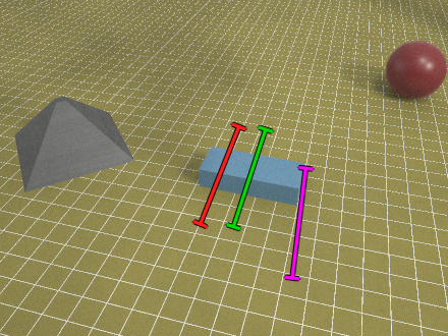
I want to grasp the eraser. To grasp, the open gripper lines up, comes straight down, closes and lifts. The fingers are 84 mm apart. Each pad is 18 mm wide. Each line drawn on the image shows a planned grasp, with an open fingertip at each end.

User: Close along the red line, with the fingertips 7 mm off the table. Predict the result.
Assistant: It's held firmly, and lifts cleanly.
